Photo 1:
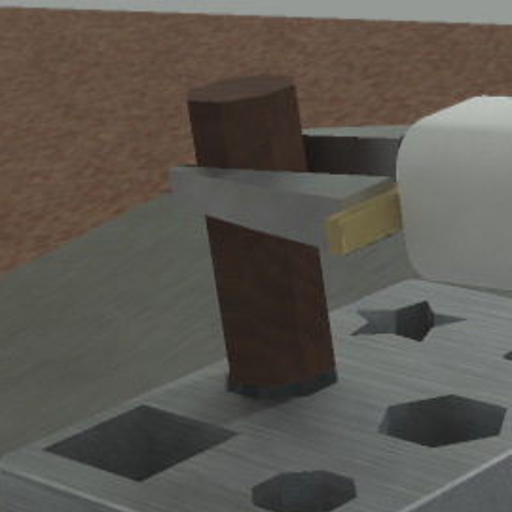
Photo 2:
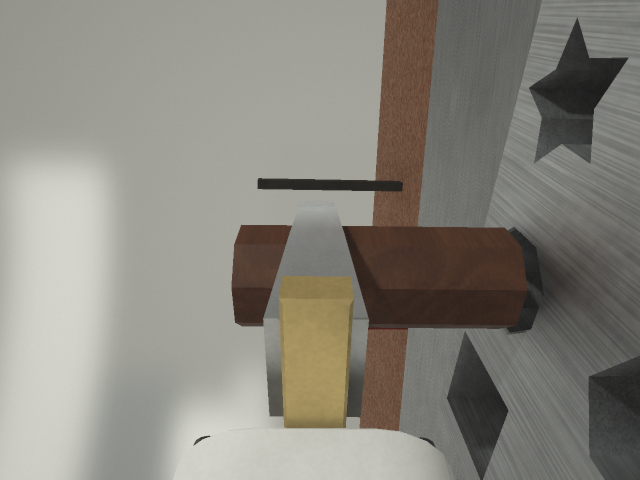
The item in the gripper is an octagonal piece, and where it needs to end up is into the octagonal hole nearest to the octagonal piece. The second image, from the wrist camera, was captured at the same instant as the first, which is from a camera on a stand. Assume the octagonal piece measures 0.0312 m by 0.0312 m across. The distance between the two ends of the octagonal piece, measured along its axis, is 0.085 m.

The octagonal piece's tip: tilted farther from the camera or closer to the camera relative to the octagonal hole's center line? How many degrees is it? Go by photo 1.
1 deg closer
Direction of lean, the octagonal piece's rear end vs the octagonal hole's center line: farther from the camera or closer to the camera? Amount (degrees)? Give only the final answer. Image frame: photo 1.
1 deg farther
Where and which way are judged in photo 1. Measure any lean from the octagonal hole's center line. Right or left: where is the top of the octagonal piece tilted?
left
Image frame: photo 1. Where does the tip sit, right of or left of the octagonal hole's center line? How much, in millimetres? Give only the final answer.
0.7 mm right
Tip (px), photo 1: (282, 366)
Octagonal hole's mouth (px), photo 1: (280, 377)
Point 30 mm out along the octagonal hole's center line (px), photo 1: (273, 281)
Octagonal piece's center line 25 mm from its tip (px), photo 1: (270, 286)
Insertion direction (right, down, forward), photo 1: [0.08, 0.96, 0.25]
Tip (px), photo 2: (502, 278)
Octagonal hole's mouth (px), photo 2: (510, 281)
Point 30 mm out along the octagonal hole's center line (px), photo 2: (421, 281)
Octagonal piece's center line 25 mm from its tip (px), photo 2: (426, 278)
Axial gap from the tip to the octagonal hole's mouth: 3.2 mm
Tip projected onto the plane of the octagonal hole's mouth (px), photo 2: (511, 278)
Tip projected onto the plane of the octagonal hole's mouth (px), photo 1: (283, 376)
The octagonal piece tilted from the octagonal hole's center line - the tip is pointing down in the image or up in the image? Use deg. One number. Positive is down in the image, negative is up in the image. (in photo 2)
1
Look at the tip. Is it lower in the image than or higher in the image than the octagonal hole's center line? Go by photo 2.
Higher
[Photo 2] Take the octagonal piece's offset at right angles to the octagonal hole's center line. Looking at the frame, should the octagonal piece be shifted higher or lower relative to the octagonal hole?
Lower
